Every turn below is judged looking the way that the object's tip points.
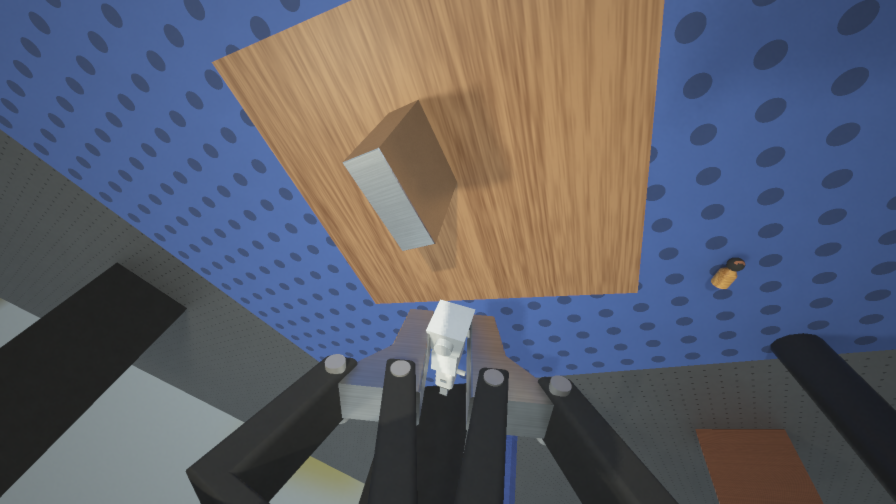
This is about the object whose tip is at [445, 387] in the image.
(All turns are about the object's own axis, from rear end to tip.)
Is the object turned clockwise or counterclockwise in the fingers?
Clockwise

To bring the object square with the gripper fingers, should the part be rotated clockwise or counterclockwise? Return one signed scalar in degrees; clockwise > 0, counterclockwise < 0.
-14
